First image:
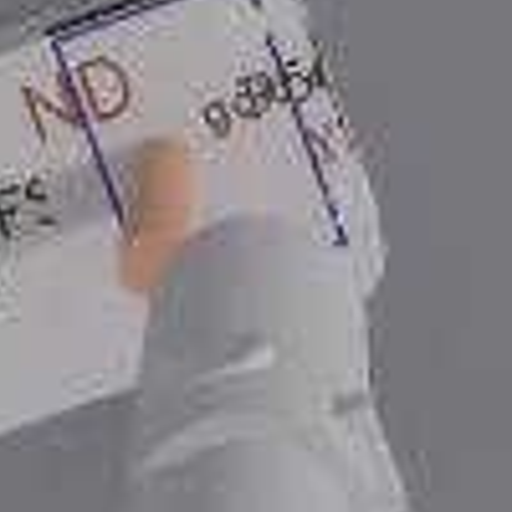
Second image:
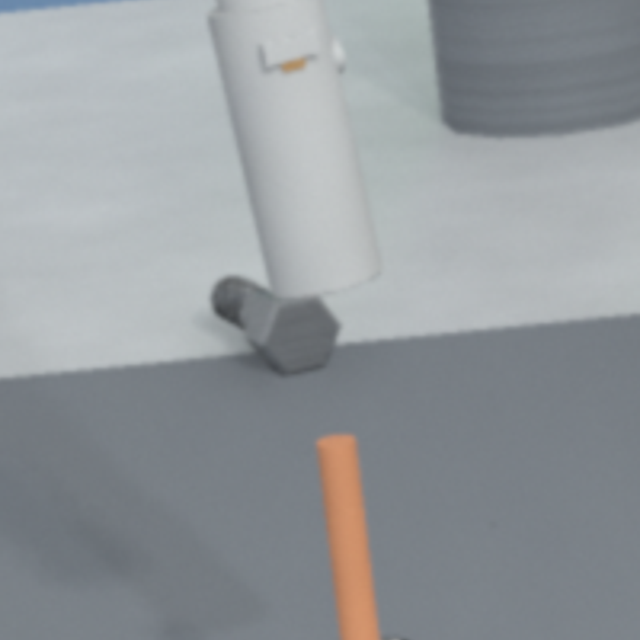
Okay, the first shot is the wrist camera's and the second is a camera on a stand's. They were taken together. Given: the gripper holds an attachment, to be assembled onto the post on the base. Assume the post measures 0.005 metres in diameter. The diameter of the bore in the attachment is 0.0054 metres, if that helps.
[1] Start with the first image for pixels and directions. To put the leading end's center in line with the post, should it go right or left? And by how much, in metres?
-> 0.007 m left

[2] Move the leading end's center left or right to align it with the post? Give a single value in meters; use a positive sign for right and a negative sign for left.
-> -0.007

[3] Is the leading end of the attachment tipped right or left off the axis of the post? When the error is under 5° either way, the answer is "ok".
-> ok

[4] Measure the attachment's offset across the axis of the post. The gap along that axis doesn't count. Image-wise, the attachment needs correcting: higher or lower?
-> Lower

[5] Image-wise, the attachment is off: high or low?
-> High

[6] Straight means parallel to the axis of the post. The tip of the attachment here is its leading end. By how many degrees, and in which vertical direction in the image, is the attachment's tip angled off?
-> 6° up

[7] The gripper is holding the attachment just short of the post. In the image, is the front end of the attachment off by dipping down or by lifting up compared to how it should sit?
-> up
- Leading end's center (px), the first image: (256, 315)
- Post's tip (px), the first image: (150, 265)
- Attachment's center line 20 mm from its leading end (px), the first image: (252, 428)
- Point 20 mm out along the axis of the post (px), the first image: (143, 332)
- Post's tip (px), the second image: (336, 441)
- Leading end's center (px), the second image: (327, 281)
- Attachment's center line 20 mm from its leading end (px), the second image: (291, 125)
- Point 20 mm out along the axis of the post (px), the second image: (317, 290)
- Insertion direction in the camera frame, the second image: [0.13, 0.95, 0.27]
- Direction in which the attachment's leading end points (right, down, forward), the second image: [0.23, 0.94, 0.24]
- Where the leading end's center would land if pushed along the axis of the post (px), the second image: (348, 457)
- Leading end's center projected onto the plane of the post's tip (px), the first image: (254, 240)
